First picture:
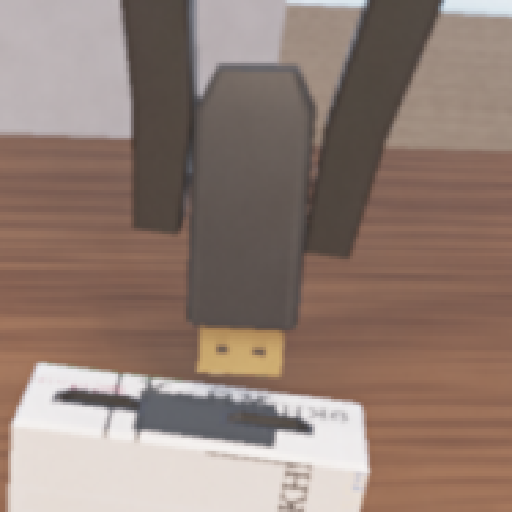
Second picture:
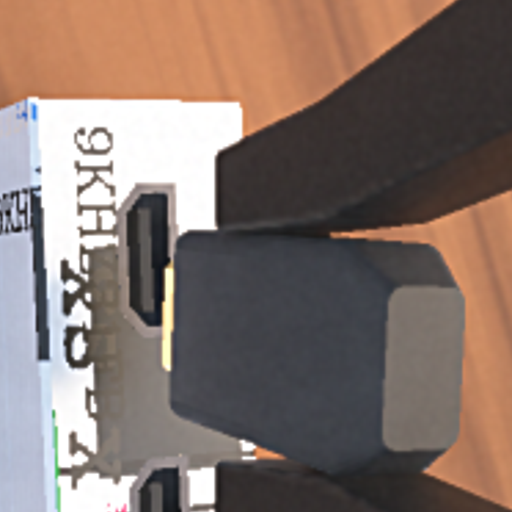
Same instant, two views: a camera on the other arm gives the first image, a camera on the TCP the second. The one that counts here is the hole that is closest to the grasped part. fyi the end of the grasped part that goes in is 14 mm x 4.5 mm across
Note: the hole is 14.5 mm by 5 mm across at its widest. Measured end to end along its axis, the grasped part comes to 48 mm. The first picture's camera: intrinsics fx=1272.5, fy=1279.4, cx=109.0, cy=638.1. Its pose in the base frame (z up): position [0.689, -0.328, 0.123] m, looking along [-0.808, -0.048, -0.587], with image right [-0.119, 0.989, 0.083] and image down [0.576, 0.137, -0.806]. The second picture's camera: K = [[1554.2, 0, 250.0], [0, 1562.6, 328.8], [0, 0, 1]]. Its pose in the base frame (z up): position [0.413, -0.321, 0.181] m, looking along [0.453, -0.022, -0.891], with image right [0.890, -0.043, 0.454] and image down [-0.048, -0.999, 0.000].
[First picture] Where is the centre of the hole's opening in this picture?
[267, 421]

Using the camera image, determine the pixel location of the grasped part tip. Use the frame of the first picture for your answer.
[240, 369]

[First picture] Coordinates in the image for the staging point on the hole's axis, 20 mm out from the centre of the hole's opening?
[286, 313]

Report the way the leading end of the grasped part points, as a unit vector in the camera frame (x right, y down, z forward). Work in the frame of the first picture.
[0.00, 0.84, 0.55]

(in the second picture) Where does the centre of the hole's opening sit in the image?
[148, 259]

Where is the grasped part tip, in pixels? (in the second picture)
[183, 316]

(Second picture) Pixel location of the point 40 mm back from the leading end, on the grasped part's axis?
[370, 357]

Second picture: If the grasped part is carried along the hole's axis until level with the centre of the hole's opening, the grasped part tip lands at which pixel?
[149, 316]

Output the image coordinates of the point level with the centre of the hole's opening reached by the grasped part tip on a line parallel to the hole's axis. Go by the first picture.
[233, 416]

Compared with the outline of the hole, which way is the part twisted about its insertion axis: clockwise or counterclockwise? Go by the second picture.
It's twisted clockwise.

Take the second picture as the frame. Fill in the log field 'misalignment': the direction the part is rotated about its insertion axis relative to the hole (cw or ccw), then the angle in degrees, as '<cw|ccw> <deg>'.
cw 2.8

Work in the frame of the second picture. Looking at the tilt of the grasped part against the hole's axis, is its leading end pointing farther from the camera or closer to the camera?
farther

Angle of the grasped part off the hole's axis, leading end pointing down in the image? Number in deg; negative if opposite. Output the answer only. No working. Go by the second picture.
-5.1

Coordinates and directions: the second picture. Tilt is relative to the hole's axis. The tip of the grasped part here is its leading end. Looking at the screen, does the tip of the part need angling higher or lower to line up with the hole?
Lower
